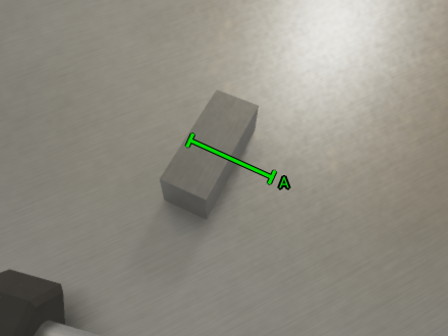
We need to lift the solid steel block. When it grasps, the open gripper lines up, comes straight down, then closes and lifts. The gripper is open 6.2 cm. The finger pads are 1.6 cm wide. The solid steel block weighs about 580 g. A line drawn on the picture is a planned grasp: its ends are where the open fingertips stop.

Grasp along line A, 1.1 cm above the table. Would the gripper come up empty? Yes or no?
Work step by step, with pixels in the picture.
Open fingertips: (190, 140) and (271, 177)
Way in: clear.
The fingers overlap it by 1.8 cm from their tips.
Width at the pads: 3.1 cm
Once gripped, the pads press on it head-on.
Weight: about 580 g
Center of mass: (211, 152), 0.4 cm horizontally from the middle of where it's gripped
The pads can hold that.
Answer: No
